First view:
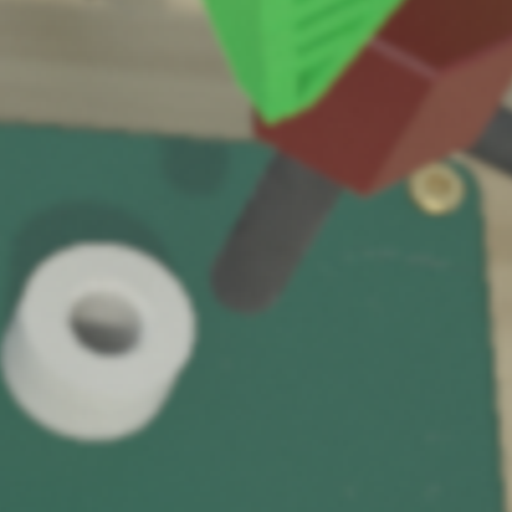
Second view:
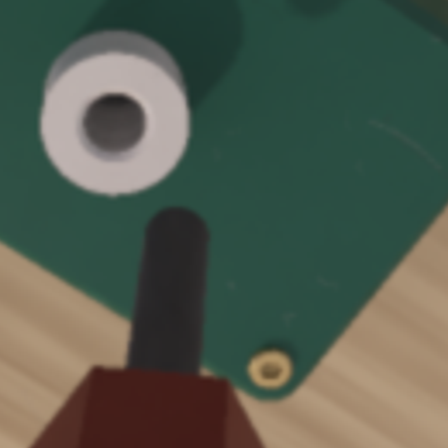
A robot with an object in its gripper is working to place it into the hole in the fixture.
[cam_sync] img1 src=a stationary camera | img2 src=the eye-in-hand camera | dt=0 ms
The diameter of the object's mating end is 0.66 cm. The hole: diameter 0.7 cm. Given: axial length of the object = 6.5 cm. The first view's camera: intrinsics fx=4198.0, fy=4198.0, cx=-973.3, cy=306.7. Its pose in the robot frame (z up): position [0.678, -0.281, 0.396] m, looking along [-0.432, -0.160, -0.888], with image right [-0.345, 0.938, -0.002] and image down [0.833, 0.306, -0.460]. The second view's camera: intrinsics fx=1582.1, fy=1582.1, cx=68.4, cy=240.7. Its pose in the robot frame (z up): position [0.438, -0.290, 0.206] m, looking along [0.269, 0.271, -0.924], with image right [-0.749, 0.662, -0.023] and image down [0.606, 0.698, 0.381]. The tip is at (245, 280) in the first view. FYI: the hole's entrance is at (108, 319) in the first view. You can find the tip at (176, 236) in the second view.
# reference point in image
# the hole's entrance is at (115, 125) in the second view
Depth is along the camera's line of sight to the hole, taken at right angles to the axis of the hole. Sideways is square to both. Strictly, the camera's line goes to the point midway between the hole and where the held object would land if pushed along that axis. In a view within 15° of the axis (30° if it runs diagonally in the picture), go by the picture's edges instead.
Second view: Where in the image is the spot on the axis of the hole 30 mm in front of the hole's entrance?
(116, 228)
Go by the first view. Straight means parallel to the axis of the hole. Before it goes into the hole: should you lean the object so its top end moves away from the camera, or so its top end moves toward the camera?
away
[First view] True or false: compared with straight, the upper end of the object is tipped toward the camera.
True
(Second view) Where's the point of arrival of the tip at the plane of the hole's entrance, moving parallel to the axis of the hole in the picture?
(171, 187)
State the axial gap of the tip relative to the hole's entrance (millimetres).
14
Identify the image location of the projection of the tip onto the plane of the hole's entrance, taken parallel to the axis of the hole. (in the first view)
(207, 350)
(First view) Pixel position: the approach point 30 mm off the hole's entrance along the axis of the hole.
(185, 163)
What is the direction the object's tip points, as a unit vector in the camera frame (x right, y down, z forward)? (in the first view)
[0.05, 0.38, 0.93]
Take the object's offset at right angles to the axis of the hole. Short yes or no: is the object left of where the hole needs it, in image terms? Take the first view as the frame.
No
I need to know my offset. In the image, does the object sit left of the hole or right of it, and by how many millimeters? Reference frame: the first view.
Right of it, 9 mm
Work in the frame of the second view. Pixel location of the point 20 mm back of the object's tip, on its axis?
(166, 331)
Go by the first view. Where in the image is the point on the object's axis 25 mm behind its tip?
(310, 169)
